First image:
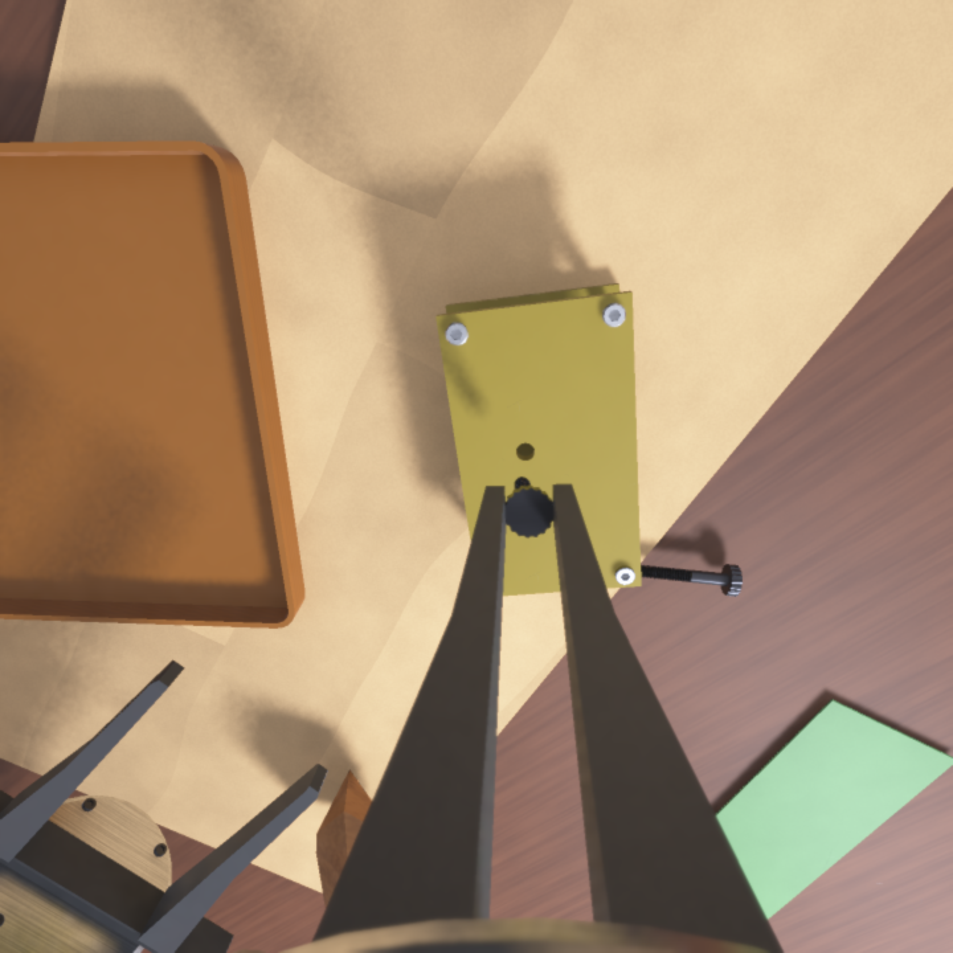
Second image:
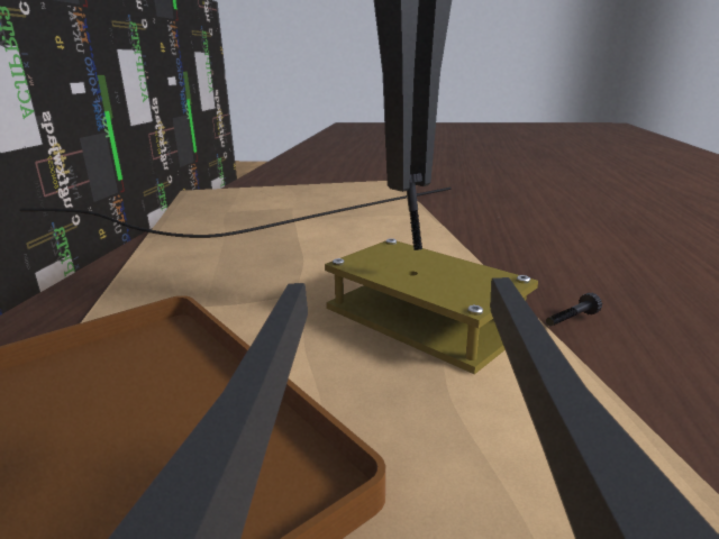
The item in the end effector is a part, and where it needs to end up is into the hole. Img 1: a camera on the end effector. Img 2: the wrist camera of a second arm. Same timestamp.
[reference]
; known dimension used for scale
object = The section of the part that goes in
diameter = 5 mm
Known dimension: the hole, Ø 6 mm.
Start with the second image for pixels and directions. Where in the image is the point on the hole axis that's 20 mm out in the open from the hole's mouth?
x=413, y=237
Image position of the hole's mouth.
x=412, y=273
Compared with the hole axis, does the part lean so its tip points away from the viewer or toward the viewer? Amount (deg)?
11° toward
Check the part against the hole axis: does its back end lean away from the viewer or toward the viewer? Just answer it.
away
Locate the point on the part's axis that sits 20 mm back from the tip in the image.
x=413, y=210
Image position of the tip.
x=418, y=249
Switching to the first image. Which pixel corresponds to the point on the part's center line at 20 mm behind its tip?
x=525, y=498
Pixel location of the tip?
x=522, y=484
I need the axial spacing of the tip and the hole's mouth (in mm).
15
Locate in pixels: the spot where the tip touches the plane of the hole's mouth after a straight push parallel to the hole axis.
x=522, y=465
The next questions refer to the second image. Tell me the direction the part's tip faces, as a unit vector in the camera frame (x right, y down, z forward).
[0.14, 0.97, 0.18]
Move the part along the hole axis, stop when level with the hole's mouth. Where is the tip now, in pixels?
x=417, y=276
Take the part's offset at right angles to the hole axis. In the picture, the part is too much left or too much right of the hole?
Too much right
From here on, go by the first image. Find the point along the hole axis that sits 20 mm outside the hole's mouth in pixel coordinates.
x=525, y=477
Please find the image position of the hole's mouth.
x=525, y=451
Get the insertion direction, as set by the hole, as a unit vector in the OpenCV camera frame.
[0.06, -0.39, 0.92]
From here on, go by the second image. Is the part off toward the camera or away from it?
toward
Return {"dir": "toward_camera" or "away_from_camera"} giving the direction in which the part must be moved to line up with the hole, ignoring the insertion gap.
{"dir": "away_from_camera"}
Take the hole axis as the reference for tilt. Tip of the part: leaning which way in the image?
Right
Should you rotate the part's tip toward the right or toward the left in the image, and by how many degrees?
Toward the left, 8°
